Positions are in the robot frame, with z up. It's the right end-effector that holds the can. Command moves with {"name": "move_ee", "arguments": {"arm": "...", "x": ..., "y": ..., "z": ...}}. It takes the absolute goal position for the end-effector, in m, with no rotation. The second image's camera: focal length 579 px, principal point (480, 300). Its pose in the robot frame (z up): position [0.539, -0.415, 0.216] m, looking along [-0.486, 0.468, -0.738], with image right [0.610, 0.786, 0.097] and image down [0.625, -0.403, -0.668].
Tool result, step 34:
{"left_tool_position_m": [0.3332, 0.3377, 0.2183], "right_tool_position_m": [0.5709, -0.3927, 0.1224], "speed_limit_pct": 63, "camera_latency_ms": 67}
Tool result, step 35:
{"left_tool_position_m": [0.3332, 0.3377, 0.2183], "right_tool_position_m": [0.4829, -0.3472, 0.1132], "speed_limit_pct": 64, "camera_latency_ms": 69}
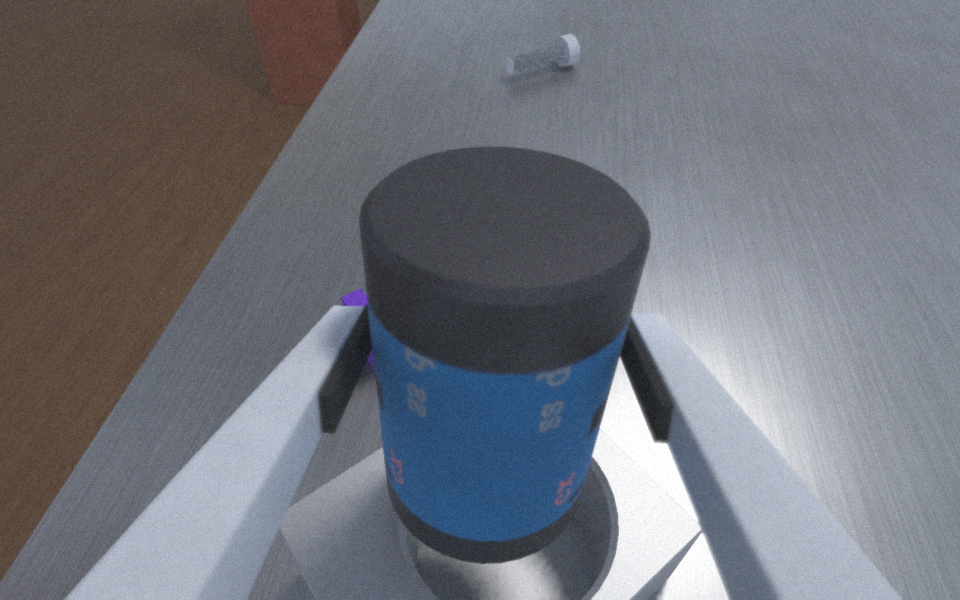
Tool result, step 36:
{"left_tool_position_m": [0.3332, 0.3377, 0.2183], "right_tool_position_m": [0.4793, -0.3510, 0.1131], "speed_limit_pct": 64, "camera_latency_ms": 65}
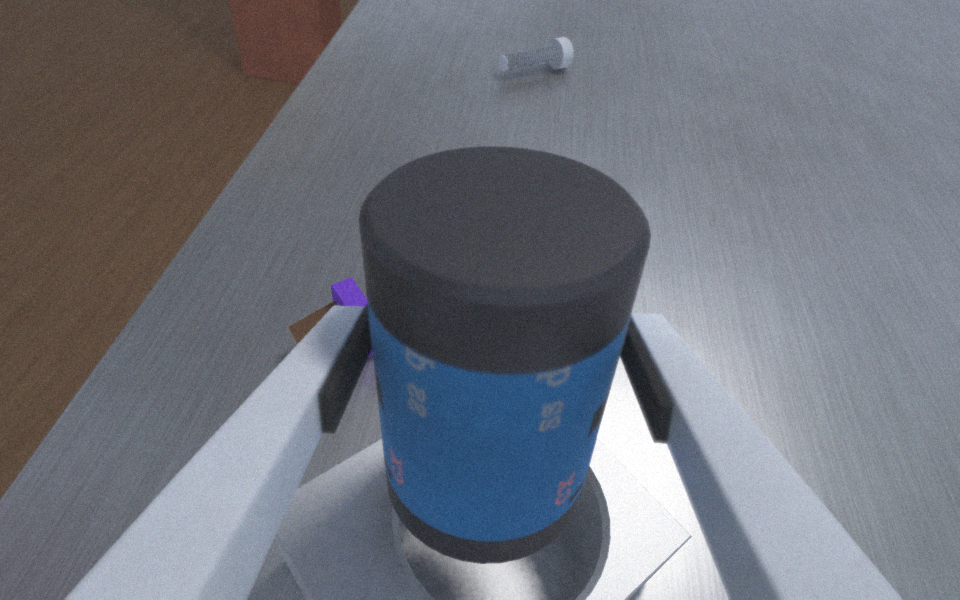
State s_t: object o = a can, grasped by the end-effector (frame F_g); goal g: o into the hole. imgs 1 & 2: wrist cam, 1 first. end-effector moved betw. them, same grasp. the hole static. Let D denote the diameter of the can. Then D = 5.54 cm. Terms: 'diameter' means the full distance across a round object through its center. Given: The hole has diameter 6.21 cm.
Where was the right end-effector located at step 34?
[0.5709, -0.3927, 0.1224]
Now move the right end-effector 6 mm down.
{"name": "move_ee", "arguments": {"arm": "right", "x": 0.4793, "y": -0.3510, "z": 0.1071}}
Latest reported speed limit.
64%
